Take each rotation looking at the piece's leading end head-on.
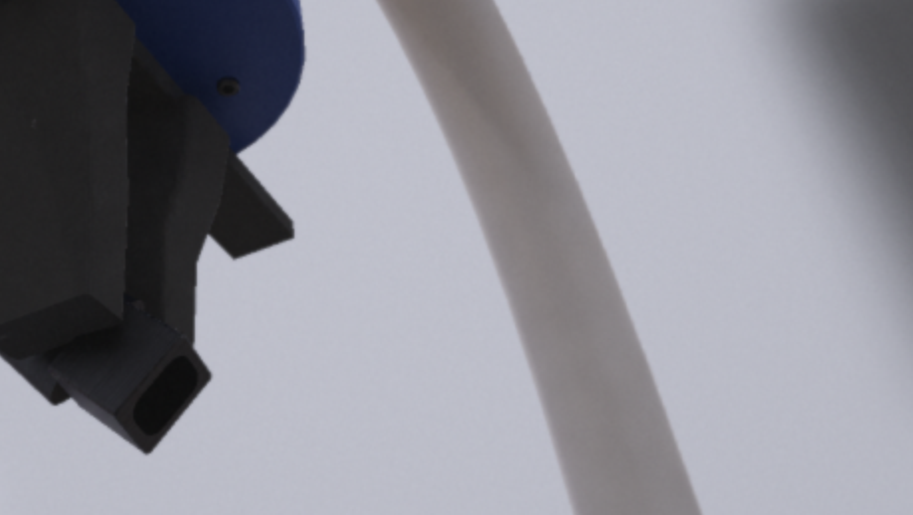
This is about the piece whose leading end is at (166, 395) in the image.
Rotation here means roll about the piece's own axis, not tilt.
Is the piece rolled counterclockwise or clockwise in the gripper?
clockwise

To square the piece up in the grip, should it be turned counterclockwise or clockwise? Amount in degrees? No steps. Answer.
counterclockwise, 10°
